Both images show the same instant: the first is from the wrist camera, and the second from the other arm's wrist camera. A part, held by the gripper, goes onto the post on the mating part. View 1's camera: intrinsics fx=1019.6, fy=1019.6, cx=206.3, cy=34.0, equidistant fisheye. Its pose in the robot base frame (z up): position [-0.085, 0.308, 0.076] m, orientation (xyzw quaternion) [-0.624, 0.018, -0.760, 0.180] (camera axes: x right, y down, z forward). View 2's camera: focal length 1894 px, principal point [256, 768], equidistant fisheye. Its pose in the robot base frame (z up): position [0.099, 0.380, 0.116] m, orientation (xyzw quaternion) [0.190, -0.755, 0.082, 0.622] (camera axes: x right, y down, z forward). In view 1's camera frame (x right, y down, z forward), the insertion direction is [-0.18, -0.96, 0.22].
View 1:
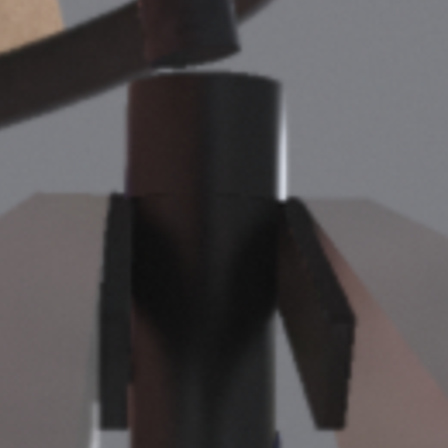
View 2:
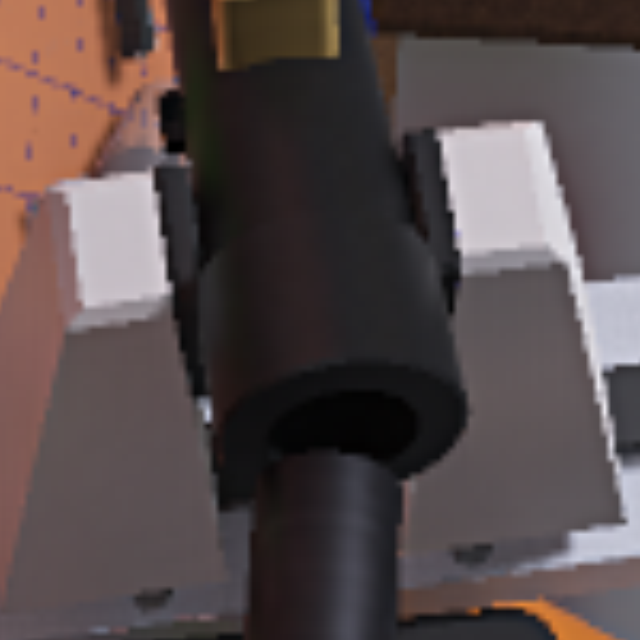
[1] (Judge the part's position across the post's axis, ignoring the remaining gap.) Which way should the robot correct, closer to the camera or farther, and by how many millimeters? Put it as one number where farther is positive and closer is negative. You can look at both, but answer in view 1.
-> -2.6 mm

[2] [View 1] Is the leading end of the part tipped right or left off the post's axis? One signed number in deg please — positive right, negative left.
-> +11

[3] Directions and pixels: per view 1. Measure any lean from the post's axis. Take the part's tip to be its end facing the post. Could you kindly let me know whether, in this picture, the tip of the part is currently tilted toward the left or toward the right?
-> The tip is tilted toward the right.

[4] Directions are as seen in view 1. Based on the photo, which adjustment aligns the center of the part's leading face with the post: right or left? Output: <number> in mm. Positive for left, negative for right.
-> +0.6
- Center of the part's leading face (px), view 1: [206, 86]
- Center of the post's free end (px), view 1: [195, 57]
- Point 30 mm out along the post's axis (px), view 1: [254, 381]
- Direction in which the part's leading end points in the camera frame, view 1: [0.01, -0.97, 0.24]
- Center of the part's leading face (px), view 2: [343, 434]
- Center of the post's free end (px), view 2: [328, 491]
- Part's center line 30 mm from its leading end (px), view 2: [274, 67]
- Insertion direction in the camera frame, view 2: [-0.06, 0.92, -0.38]
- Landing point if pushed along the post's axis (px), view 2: [341, 469]
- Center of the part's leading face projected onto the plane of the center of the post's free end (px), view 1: [202, 61]

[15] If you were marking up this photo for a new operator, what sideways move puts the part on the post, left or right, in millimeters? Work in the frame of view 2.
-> Left, 0.7 mm

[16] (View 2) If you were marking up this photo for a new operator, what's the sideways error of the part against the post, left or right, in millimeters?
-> Right, 0.7 mm
